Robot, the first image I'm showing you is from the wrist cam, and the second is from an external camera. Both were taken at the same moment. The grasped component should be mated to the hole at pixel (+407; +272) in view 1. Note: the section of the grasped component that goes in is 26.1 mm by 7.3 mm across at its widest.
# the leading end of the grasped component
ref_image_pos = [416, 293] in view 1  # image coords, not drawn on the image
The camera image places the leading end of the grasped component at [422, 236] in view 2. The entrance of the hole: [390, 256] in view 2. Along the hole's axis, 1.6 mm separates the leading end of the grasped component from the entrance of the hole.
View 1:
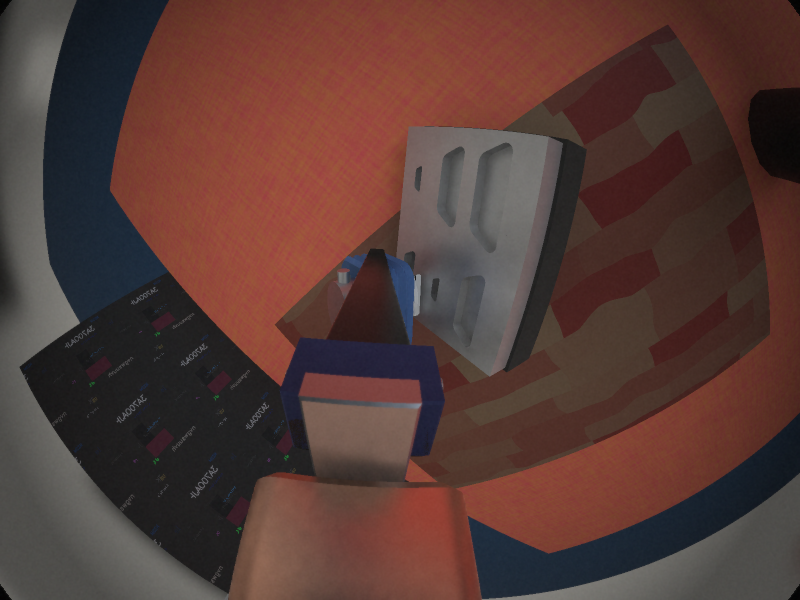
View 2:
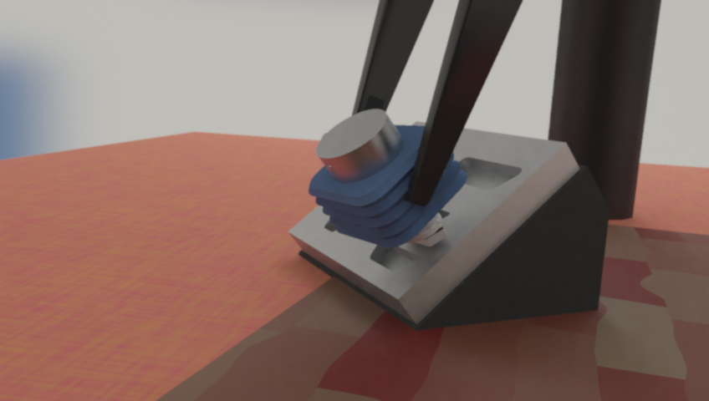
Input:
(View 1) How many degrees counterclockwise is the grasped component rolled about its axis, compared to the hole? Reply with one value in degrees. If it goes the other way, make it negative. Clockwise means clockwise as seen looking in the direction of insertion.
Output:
6

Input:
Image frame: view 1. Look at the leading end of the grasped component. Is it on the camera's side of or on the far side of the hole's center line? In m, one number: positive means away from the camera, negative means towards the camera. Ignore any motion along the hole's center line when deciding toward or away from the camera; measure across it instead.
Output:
-0.0065

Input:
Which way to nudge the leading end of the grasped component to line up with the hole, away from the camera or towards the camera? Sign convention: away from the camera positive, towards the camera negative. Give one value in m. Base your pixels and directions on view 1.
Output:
0.0065
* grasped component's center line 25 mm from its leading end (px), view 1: [380, 302]
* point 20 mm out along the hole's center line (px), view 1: [380, 277]
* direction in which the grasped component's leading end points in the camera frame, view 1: [0.83, -0.21, 0.52]
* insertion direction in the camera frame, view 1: [0.82, -0.20, 0.54]
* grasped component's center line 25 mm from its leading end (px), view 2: [388, 188]
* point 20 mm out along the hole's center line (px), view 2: [363, 218]
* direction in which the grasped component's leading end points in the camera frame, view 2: [0.53, 0.74, 0.41]
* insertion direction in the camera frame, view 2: [0.53, 0.75, 0.40]
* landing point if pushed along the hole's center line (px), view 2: [424, 239]
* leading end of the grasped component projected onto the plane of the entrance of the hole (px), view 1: [418, 292]

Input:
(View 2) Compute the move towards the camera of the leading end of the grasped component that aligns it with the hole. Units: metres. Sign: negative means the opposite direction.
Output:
-0.0047
